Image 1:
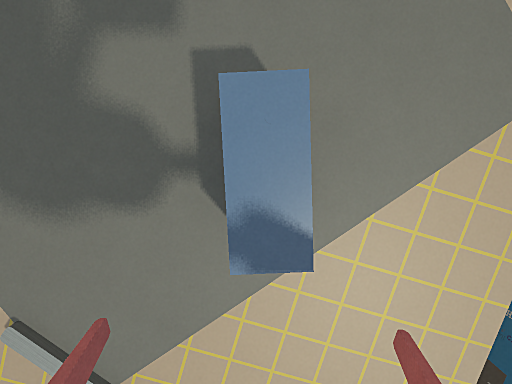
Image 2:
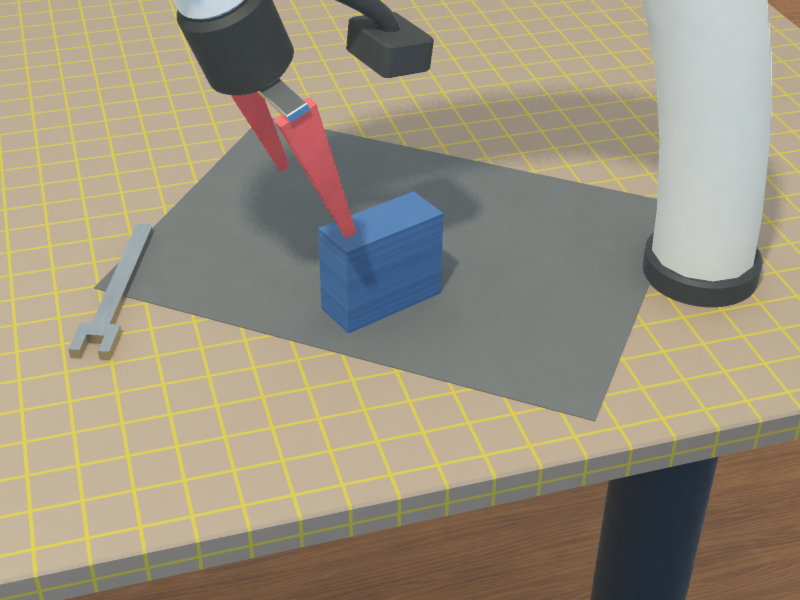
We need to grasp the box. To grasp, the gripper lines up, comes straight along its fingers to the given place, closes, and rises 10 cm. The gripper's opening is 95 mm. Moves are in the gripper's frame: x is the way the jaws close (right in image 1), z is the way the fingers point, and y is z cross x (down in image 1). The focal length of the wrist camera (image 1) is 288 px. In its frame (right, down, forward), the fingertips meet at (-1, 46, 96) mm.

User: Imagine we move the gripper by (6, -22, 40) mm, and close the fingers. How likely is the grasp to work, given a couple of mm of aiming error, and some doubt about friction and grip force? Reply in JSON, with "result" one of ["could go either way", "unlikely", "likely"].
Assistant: {"result": "could go either way"}
